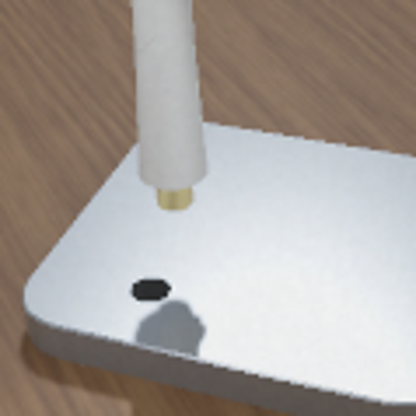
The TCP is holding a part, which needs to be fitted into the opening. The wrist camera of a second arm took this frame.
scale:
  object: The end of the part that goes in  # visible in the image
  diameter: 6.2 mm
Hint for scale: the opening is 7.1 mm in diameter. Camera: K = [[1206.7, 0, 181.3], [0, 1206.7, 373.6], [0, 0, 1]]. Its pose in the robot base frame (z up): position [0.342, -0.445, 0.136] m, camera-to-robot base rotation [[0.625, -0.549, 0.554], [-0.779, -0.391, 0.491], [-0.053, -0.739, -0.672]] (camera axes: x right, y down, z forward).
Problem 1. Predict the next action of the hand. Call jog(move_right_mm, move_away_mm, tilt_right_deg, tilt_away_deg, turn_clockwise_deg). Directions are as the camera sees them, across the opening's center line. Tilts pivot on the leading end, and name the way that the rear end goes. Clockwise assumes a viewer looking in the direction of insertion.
jog(-5.3, -5.7, 0, 0, 0)

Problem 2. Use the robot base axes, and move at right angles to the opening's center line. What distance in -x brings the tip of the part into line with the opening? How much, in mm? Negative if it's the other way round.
7.8

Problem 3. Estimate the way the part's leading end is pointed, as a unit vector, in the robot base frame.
[0.00, 0.00, -1.00]

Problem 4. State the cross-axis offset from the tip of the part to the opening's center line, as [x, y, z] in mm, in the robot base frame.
[-7.8, 0.2, 0.0]
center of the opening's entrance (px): [150, 289]
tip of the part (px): [175, 201]
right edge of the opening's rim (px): [171, 288]
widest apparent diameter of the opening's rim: 41 px
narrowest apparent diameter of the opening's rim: 25 px
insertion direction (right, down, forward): [0.05, 0.74, 0.67]
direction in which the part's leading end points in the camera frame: [0.05, 0.74, 0.67]
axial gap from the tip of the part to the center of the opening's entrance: 13.8 mm
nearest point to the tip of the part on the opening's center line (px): [144, 223]
